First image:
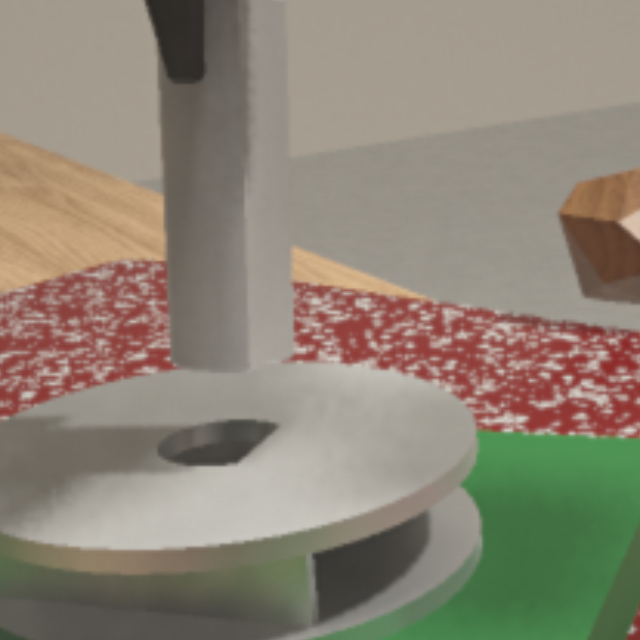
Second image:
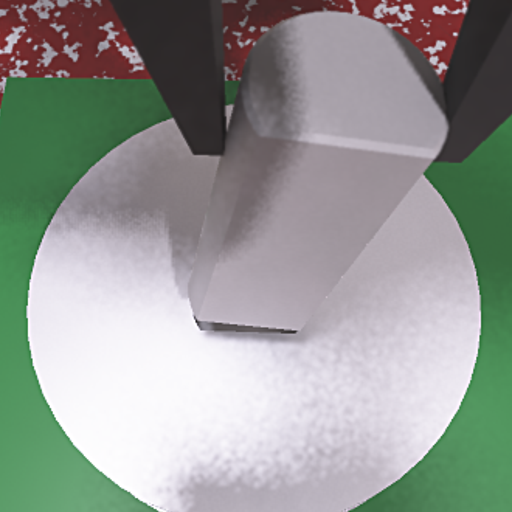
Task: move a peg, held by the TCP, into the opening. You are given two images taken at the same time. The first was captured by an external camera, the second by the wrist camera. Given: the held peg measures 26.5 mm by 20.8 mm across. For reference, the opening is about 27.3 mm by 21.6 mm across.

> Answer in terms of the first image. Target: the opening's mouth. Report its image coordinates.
x=224, y=442
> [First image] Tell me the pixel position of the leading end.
x=238, y=363
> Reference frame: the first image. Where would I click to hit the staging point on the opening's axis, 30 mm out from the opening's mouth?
x=207, y=296
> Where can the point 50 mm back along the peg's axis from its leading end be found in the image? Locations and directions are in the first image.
x=229, y=99
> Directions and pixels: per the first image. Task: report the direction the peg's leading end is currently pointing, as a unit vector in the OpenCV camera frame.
[0.01, 0.97, 0.23]
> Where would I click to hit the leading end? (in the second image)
x=249, y=293
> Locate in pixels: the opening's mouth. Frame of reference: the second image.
x=248, y=300
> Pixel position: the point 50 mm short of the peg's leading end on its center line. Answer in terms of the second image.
x=309, y=171
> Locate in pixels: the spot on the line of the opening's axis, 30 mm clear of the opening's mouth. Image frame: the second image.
x=248, y=245
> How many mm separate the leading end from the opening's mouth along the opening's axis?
16 mm
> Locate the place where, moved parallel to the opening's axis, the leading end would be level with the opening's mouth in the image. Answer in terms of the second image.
x=249, y=319
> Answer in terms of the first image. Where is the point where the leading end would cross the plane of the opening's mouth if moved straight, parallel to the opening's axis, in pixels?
x=246, y=442
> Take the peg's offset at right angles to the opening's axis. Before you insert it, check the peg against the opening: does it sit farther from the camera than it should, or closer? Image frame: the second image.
Closer
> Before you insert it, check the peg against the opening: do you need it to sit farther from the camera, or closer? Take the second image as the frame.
Farther
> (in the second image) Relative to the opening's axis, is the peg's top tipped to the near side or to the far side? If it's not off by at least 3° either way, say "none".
none
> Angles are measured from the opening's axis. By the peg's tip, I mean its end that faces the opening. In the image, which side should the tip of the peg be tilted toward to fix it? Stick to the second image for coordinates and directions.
Right
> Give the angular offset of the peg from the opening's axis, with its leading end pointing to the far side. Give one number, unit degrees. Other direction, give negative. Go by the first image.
-9
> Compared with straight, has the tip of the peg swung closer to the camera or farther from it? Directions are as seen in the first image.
closer
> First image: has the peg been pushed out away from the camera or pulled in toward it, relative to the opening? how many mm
pulled in toward the camera, 2 mm
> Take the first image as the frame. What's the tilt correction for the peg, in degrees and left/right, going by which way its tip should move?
5° right
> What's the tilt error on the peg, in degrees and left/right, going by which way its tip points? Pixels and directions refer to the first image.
5° left
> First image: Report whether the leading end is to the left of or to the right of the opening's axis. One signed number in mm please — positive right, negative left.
5
